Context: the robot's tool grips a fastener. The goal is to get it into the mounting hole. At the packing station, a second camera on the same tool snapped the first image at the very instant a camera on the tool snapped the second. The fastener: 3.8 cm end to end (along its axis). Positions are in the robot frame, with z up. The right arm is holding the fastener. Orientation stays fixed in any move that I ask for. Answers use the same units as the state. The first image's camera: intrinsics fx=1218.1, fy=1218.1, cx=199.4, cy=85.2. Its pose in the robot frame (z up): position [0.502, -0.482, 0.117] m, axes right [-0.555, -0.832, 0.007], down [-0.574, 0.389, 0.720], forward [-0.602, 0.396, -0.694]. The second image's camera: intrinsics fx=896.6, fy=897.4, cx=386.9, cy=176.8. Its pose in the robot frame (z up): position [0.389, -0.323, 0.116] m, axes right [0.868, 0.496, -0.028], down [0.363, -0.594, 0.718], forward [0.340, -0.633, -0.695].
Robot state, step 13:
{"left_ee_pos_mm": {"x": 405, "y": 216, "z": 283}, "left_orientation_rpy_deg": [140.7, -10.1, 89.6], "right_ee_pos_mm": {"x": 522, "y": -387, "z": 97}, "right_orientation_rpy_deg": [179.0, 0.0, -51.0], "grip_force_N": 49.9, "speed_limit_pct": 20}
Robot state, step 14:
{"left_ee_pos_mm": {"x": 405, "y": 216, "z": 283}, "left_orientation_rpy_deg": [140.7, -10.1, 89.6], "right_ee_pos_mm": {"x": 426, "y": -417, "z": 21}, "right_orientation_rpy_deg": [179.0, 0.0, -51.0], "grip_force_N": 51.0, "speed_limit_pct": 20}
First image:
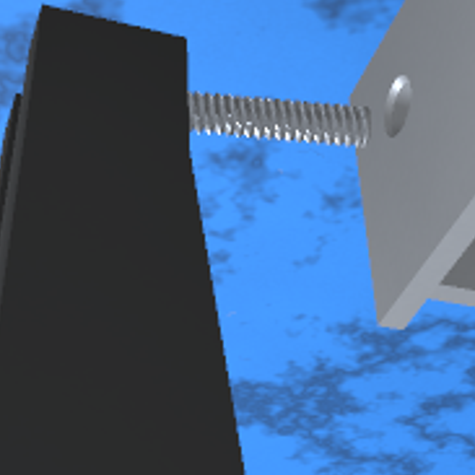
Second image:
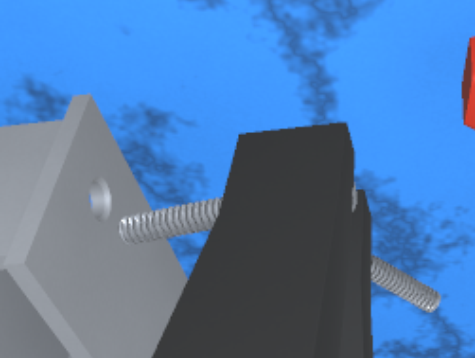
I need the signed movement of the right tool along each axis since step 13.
{"x": -96, "y": -30, "z": -76}
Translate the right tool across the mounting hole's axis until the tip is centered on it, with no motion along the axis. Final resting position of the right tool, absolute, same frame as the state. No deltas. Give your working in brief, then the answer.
Now at {"x": 426, "y": -417, "z": 21}
Move by {"x": -1, "y": 1, "z": -6}
x: 426 - 1 = 425
y: -417 + 1 = -416
z: 21 - 6 = 15
Final answer: {"x": 425, "y": -416, "z": 15}
